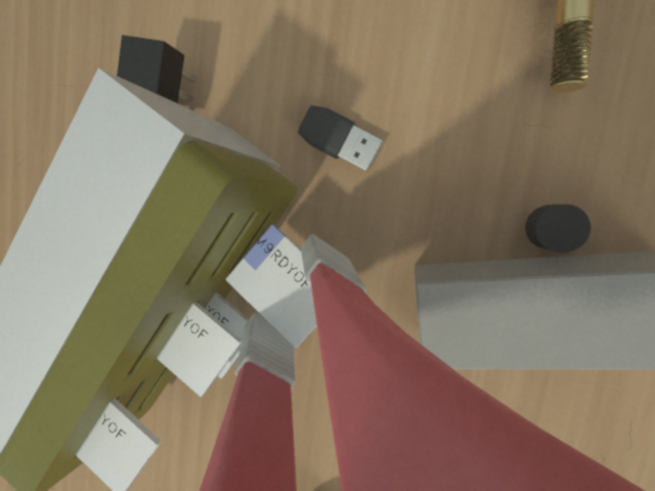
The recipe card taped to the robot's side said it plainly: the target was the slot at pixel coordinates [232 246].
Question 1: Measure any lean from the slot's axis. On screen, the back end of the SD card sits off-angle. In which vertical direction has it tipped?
Down
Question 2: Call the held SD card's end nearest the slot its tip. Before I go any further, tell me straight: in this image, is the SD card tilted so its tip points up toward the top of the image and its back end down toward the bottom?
Yes
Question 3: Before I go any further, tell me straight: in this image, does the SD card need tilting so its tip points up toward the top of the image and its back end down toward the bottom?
No
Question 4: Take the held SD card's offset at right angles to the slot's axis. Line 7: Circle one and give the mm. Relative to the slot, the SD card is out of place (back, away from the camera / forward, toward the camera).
Back, away from the camera, 6.4 mm
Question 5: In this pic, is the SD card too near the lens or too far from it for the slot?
Too far
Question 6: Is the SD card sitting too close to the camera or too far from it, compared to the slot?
Too far
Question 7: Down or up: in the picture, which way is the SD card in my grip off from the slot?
up
